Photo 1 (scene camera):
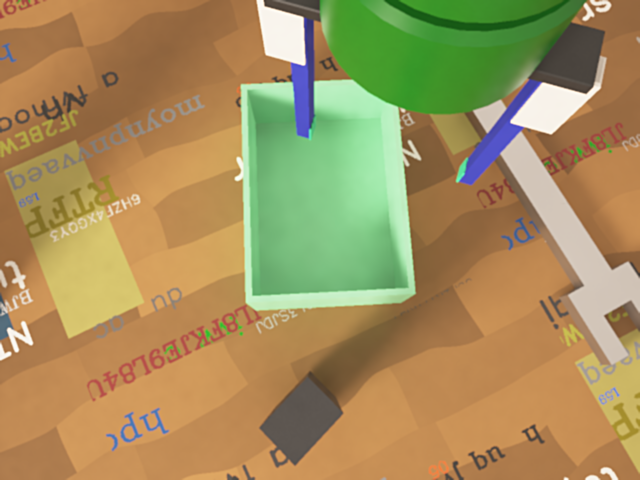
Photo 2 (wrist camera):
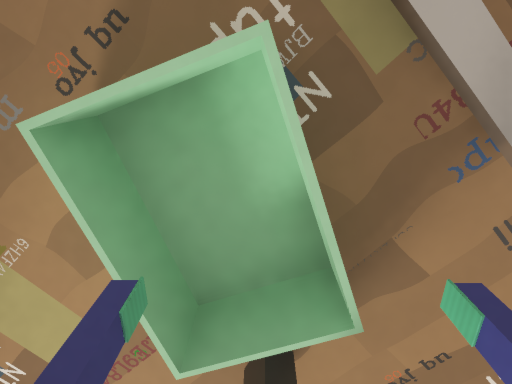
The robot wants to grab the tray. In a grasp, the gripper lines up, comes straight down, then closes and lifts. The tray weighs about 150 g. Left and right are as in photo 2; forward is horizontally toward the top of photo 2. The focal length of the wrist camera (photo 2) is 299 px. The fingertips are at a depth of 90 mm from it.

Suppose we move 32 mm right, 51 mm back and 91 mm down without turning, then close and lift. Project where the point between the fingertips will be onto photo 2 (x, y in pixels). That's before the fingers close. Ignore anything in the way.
(324, 263)

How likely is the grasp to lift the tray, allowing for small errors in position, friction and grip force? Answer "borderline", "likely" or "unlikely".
likely
